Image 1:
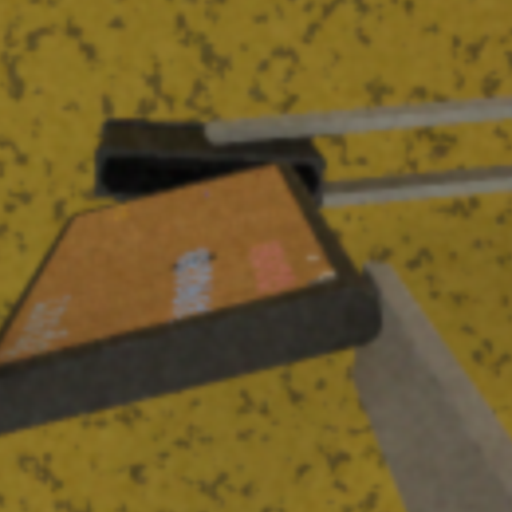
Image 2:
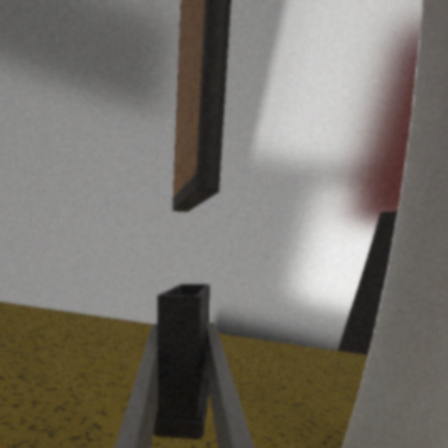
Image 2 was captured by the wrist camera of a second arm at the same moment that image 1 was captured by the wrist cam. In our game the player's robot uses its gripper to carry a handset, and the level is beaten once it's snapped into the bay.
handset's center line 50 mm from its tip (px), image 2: (199, 44)
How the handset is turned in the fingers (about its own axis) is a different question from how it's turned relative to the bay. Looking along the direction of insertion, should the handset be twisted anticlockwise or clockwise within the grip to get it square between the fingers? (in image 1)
clockwise
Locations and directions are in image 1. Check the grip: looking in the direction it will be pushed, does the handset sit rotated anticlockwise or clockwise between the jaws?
It sits rotated anticlockwise between the jaws.
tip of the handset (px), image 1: (179, 203)
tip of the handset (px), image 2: (191, 203)
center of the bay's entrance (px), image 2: (188, 288)
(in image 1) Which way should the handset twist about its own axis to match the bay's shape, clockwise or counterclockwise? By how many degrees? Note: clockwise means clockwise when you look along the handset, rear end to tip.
clockwise, 17°
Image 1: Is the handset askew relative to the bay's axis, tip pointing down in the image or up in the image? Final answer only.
down
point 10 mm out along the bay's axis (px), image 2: (188, 259)
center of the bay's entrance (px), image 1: (209, 178)
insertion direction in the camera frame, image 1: [-0.01, -0.28, 0.96]
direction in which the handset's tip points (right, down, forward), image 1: [0.00, -0.24, 0.97]
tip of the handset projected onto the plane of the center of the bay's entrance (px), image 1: (180, 176)
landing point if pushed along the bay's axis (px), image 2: (190, 287)
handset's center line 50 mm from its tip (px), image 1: (175, 256)
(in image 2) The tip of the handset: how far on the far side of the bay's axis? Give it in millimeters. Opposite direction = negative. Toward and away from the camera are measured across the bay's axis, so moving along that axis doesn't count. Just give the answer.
7.1
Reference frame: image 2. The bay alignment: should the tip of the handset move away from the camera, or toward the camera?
toward
